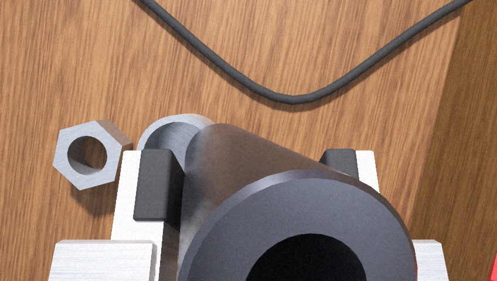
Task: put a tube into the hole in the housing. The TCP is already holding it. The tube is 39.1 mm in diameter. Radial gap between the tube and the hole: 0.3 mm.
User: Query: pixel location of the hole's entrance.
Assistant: (178,157)
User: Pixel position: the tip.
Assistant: (221,159)
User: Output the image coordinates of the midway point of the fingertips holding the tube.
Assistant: (248,163)
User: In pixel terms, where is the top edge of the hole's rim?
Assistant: (178,121)
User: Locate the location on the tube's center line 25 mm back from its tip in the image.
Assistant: (226,167)
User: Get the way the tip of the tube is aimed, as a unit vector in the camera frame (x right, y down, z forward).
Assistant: [-0.17, -0.10, 0.98]
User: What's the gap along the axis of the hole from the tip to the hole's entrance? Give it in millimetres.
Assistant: Hard to tell when looking along the axis: about 0 to 13 mm. A side view would help.
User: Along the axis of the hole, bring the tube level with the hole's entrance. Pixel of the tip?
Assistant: (222,158)
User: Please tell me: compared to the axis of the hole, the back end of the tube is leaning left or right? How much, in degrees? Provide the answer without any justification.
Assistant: 10° right
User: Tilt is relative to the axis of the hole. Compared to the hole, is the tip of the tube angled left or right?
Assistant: Left.
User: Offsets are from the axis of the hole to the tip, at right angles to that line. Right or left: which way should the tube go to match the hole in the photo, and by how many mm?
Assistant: Left, 24.1 mm
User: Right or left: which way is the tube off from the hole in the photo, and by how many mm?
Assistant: Right, 24.1 mm
